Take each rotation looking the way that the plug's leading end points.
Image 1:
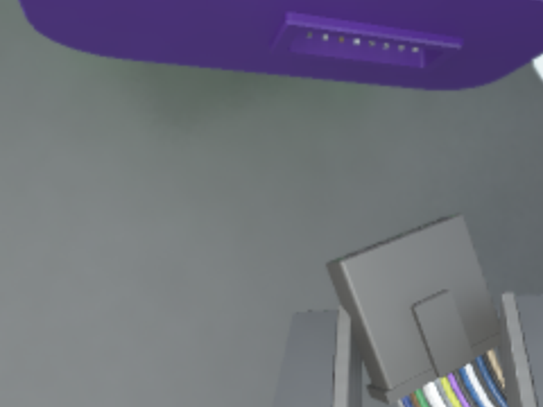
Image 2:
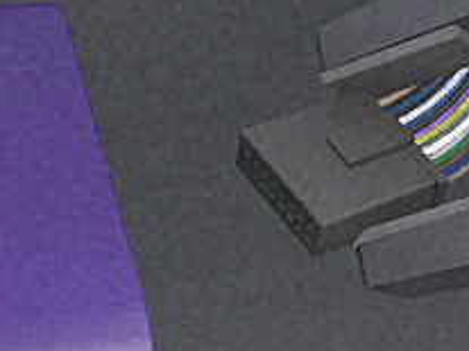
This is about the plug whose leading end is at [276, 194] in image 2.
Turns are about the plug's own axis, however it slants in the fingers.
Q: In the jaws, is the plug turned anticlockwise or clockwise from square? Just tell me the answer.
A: clockwise
